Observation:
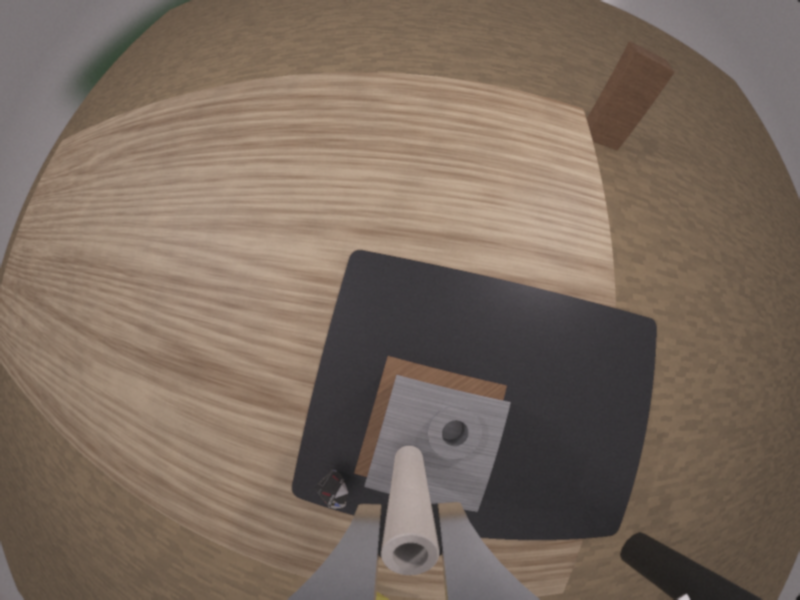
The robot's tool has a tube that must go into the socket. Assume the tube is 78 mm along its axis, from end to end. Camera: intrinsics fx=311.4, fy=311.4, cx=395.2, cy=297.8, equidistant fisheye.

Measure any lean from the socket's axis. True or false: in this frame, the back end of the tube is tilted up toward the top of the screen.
False

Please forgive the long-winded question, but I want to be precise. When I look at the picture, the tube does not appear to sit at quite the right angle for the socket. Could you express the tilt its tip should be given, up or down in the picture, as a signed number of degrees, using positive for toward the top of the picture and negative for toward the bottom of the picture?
-3°

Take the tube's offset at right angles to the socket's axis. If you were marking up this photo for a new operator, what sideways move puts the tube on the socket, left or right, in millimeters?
Right, 21.4 mm

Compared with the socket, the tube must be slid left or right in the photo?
Right

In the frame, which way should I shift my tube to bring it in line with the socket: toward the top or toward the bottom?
top

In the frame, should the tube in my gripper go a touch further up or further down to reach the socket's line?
up

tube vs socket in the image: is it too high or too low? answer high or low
low
